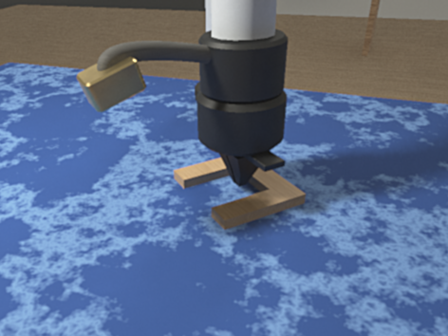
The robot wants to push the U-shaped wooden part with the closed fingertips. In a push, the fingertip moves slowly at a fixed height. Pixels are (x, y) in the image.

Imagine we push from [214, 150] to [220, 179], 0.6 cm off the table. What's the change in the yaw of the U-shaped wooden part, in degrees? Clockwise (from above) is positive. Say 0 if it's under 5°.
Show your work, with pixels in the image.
In the image, it goes mostly down.
The center of mass is at [242, 183].
The push's line passes left of the center of mass.
Pushing down, left of the center of mass, turns it counterclockwise.
Answer: -12
